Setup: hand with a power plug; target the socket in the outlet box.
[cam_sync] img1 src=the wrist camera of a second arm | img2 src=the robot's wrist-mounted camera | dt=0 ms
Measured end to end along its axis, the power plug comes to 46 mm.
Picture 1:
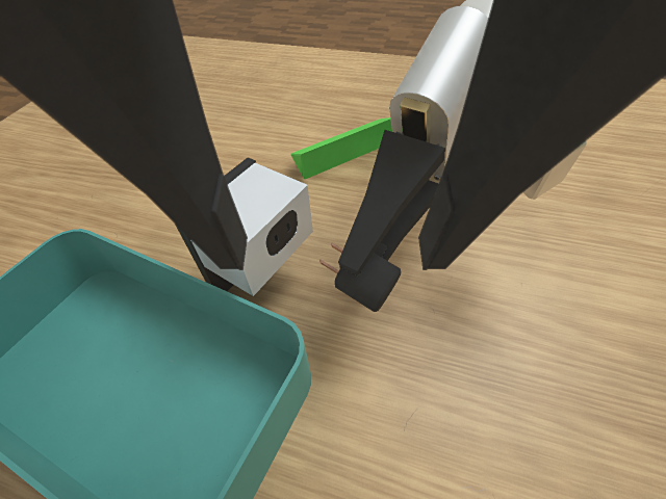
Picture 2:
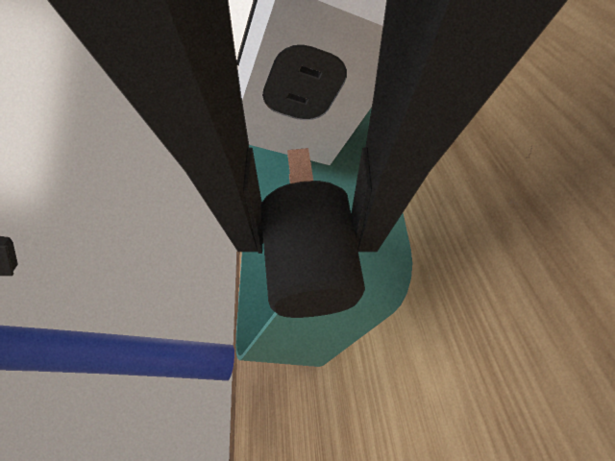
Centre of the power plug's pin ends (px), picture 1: [325, 252]
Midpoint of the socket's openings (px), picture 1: [282, 233]
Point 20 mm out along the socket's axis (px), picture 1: [307, 245]
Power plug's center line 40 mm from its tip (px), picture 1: [381, 286]
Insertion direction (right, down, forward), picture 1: [-0.83, -0.41, 0.38]
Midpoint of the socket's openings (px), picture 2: [303, 86]
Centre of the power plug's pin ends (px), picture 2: [298, 161]
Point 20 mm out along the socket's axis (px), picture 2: [302, 129]
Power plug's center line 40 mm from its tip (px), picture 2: [314, 284]
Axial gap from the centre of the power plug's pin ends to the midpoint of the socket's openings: 34.3 mm
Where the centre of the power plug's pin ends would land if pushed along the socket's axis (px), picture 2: [300, 84]
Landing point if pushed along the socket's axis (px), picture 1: [282, 231]

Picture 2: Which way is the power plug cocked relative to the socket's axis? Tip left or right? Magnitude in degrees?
Left, 8°

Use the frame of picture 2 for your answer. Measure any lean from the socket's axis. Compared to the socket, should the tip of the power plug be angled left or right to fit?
Right.

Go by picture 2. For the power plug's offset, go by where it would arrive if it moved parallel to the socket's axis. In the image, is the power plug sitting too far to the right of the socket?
No

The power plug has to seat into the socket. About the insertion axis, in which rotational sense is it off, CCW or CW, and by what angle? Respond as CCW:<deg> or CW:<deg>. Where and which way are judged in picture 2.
CCW:21

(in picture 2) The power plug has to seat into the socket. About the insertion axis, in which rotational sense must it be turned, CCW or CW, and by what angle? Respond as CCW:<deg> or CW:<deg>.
CW:21

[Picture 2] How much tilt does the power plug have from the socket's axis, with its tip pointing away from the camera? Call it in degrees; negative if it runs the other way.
-3

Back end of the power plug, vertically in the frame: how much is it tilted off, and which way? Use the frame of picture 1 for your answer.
5°, down

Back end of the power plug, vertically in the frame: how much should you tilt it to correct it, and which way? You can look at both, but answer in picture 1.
5°, up

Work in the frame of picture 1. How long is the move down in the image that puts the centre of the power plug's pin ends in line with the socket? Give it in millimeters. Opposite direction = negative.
1.0

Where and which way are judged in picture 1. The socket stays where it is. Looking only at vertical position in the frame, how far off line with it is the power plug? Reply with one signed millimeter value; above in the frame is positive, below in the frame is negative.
+1.0 mm
